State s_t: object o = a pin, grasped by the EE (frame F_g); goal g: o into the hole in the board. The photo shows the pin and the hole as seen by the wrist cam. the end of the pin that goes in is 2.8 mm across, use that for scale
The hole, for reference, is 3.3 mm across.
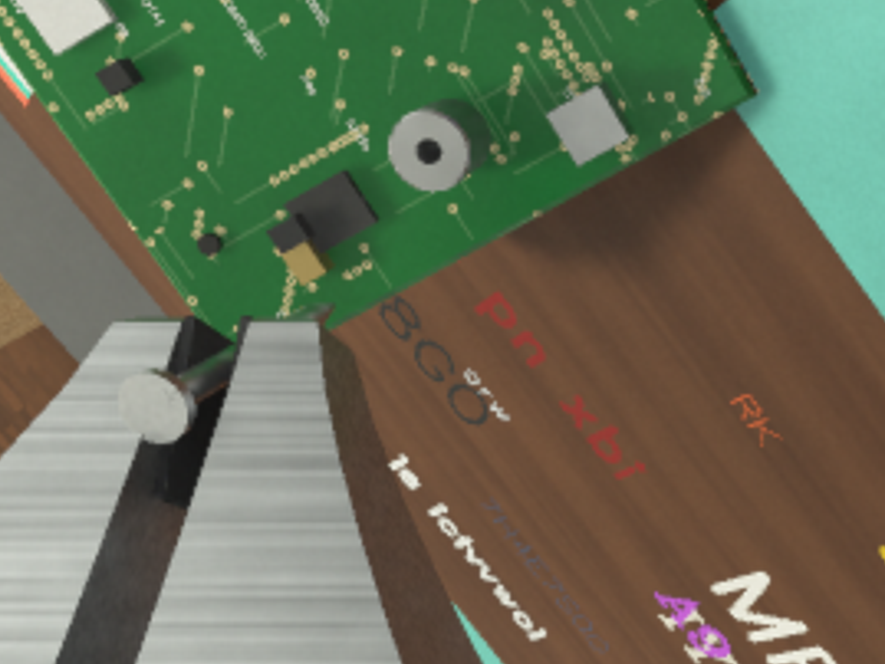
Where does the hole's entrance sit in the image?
(428, 151)

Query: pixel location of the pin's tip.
(333, 304)

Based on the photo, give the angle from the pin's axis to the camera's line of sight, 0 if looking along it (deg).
34

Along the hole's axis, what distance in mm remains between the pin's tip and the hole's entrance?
34.9 mm

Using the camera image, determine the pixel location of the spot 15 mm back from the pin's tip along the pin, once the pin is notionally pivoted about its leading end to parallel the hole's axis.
(271, 354)

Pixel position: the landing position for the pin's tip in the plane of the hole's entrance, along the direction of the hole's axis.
(435, 223)

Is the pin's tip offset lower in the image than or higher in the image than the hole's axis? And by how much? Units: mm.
9.3 mm lower

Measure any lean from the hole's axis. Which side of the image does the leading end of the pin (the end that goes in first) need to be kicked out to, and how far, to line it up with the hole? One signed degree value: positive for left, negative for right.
8°
